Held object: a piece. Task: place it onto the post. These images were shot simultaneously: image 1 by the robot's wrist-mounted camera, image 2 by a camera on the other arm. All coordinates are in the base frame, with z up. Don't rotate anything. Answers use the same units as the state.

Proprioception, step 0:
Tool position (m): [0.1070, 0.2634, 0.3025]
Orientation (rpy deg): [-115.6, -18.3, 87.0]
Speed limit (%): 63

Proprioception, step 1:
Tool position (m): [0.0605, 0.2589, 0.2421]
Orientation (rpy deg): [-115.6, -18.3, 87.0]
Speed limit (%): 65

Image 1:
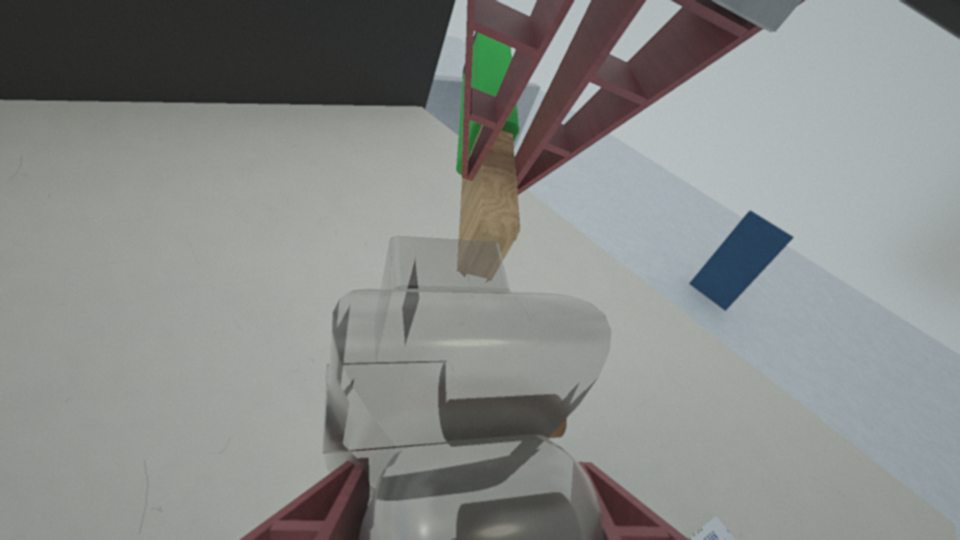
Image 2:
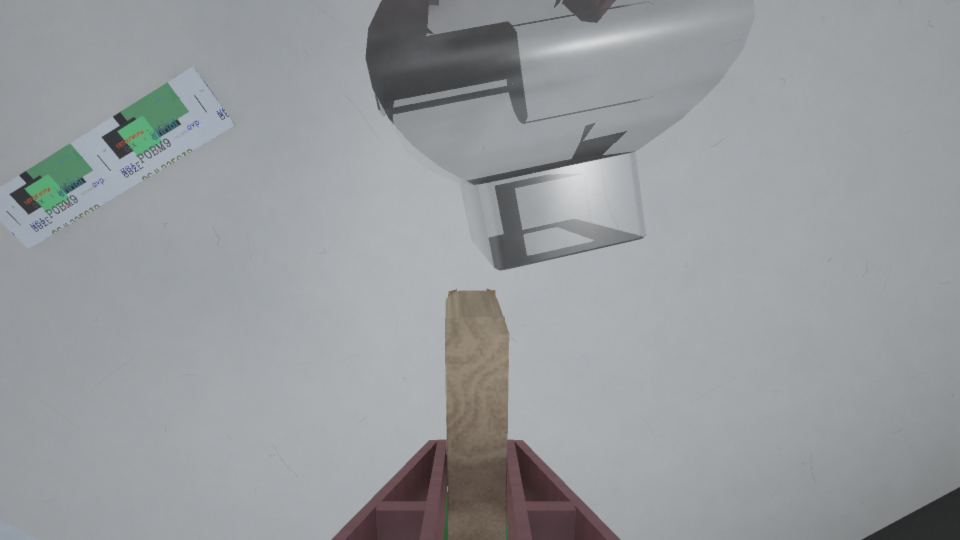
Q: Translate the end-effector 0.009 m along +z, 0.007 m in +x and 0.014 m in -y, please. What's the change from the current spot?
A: [0.0070, -0.0140, 0.0090]
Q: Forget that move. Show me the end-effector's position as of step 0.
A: [0.1070, 0.2634, 0.3025]
